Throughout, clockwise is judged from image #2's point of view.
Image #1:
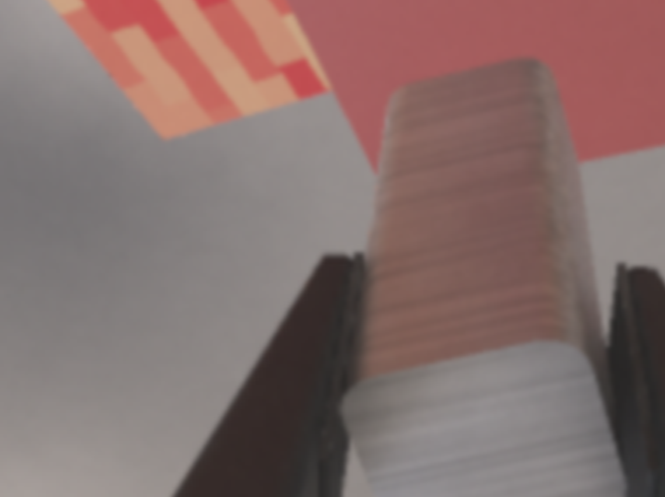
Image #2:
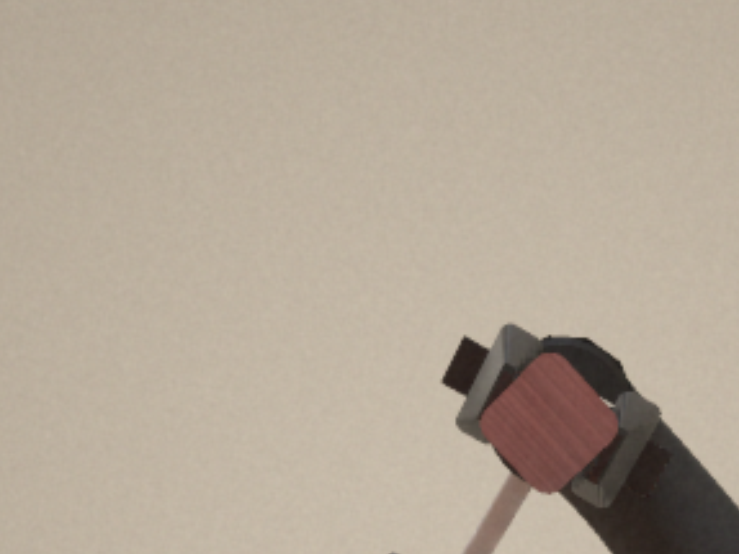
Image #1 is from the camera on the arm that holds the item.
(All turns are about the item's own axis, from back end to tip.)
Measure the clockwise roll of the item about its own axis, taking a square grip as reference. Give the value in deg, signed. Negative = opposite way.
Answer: 18
